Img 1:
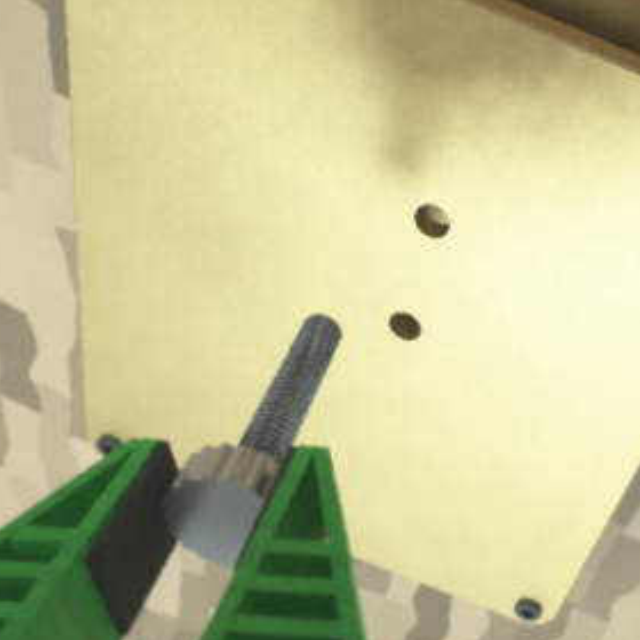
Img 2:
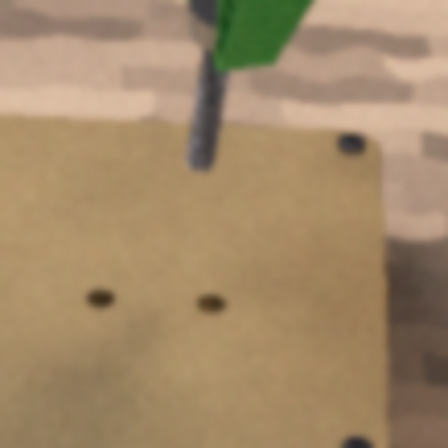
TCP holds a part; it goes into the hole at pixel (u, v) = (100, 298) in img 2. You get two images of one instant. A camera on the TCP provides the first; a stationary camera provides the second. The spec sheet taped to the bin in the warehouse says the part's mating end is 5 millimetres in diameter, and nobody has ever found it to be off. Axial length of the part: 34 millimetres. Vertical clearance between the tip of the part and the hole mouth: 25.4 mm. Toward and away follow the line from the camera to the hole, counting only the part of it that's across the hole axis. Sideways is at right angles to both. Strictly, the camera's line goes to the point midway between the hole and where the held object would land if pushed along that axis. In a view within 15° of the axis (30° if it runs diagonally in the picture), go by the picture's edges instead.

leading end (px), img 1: (322, 330)
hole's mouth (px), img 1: (405, 326)
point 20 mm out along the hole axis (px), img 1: (356, 408)
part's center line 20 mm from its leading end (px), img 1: (271, 433)
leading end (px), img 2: (199, 163)
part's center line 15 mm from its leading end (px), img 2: (210, 95)
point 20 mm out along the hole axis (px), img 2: (103, 203)
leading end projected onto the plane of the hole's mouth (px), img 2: (193, 284)
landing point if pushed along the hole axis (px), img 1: (394, 227)

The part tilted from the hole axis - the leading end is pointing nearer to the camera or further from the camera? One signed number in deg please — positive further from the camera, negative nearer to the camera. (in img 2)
+6

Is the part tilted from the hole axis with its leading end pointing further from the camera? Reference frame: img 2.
yes

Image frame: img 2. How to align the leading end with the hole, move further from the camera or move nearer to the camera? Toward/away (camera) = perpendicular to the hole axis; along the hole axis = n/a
nearer

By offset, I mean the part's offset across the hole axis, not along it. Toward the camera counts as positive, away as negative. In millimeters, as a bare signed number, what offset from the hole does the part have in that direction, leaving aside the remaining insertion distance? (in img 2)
-4.8

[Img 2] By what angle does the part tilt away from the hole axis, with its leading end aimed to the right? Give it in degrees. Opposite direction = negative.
-4

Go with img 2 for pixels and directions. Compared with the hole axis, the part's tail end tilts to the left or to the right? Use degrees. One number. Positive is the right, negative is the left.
+4
